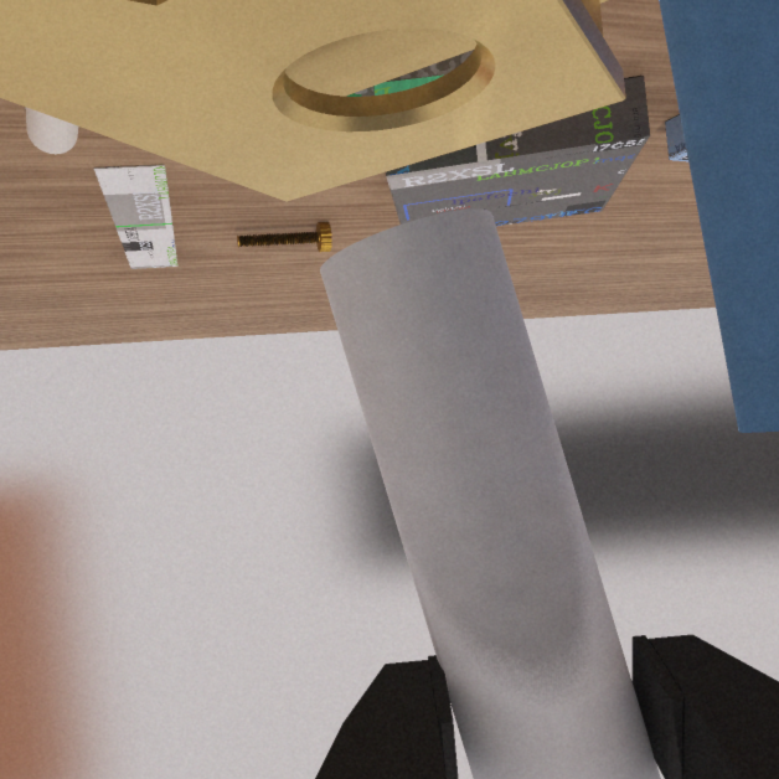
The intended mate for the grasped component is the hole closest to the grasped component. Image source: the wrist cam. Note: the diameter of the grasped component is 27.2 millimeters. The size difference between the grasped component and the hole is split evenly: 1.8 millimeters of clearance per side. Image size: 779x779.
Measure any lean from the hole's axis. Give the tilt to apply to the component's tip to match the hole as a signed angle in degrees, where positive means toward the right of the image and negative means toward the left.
+11°

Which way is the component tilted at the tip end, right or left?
Left

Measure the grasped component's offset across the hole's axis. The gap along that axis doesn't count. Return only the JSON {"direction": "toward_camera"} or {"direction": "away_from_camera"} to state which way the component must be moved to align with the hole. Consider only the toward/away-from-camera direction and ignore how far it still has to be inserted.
{"direction": "away_from_camera"}

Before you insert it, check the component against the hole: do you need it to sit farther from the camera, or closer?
Farther

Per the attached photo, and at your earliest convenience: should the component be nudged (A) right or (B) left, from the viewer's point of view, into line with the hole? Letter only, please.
B
